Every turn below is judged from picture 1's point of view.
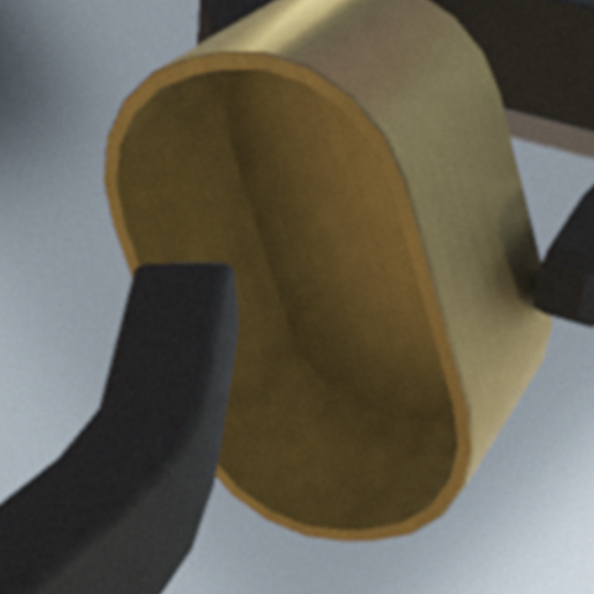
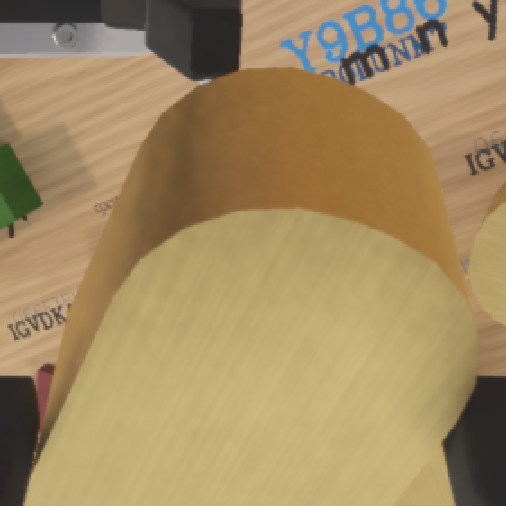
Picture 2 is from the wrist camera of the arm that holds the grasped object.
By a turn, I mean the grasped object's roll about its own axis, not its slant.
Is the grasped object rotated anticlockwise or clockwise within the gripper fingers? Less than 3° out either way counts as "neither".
Anticlockwise
